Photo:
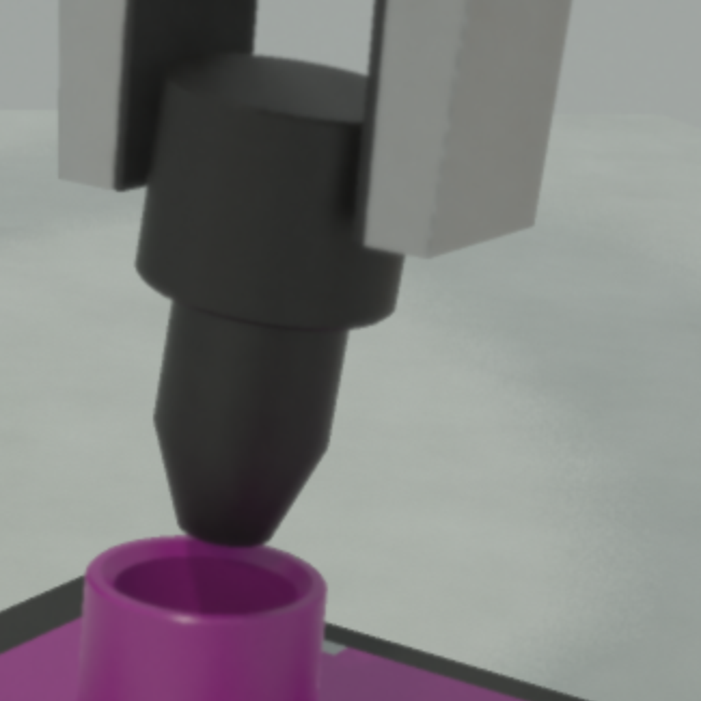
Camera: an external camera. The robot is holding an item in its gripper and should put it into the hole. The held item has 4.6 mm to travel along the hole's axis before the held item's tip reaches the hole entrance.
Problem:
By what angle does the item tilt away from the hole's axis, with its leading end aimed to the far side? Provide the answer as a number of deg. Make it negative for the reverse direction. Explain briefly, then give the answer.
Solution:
If it were straight, the item would be seen about 71° from end-on
It's seen about 68° from end-on
Its upper end leans 71 - 68 = 3° to the near side, so its leading end points to the far side
Answer: 3
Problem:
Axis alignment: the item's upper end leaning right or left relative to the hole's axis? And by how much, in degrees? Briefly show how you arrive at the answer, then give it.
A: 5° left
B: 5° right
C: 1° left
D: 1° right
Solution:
Leading end at (224, 528)
30 mm back along its center line: (271, 252)
If it were straight, that would be at (247, 245)
The difference has a component of 24.2 px right
At about 9.98 px/mm, that's 24.2 / 9.98 = 2.4 mm
Its upper end leans asin(2.4 / 30) = 5° that way, so its leading end points left
Answer: B
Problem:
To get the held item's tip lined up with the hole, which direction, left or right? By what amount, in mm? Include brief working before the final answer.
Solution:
Leading end at (224, 528), hole at (207, 575)
Gap along the axis ≈ 4.6 mm
Pushed straight in, it lands at (221, 570)
Its miss has a component of 13.9 px right
Scale that way ≈ 9.7 px/mm
Offset = 13.9 / 9.7 = 1.4 mm
Answer: 1.4 mm left
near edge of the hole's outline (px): (204, 609)
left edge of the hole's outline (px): (114, 568)
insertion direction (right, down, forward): [-0.09, 0.97, 0.22]
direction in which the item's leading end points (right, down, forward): [-0.17, 0.95, 0.27]
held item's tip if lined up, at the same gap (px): (210, 533)
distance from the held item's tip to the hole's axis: 2.3 mm
